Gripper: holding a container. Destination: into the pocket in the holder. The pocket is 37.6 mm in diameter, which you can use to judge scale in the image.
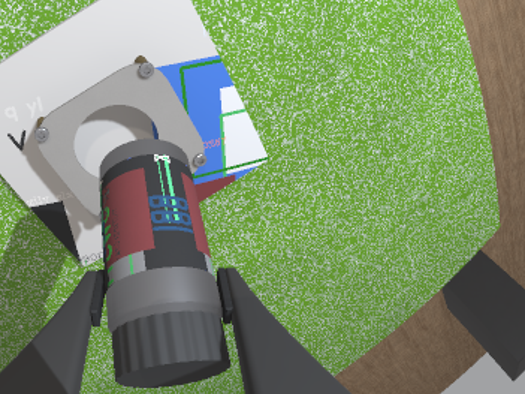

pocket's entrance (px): (116, 144)
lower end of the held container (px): (143, 165)
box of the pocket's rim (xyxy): [74, 104, 158, 181]
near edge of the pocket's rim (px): (103, 107)
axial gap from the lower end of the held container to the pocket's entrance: 48 mm
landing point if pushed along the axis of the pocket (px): (121, 110)
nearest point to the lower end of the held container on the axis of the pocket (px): (136, 207)
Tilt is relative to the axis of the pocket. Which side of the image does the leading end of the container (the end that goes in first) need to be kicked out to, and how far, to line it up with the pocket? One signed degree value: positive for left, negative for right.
10°
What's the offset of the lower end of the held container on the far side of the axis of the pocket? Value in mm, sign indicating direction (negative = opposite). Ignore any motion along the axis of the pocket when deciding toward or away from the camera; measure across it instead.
-15
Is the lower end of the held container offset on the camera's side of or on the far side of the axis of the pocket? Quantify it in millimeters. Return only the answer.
15 mm to the camera's side
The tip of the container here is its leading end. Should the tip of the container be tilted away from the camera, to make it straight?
Yes
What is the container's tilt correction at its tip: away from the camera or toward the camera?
The tip needs 18° away from the camera.
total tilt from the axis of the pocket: 20°
